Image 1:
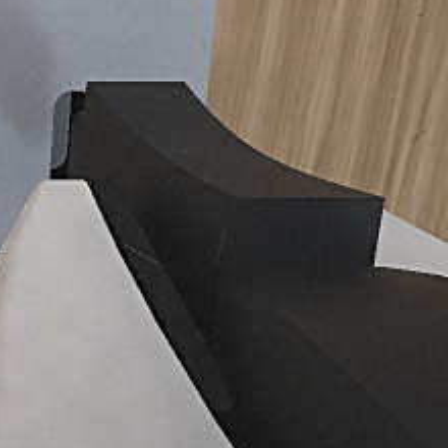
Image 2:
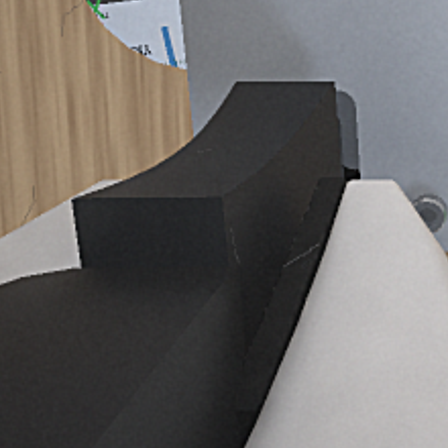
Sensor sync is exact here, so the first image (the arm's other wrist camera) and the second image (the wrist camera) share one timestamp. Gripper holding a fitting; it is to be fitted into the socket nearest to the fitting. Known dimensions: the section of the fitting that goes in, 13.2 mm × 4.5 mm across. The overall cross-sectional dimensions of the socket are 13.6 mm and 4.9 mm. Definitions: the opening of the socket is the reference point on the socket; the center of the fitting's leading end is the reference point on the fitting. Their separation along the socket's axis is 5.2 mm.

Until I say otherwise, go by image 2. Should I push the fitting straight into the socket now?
Yes. It's lined up and straight, so guide it straight in.
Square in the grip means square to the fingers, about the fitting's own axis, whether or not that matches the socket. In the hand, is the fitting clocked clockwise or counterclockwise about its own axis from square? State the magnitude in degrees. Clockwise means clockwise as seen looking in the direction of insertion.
0°
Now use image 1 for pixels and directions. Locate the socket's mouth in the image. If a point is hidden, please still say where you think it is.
(71, 142)
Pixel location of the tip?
(86, 159)
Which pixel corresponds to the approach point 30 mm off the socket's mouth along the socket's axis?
(202, 277)
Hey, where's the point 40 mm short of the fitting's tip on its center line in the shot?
(328, 409)
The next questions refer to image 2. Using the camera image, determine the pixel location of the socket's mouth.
(338, 142)
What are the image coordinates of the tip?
(324, 159)
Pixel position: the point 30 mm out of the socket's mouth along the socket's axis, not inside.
(235, 277)
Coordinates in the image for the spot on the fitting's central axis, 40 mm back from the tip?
(134, 409)
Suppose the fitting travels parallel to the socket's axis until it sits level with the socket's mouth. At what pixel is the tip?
(337, 142)
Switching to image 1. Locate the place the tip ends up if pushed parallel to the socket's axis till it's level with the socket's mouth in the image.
(70, 142)
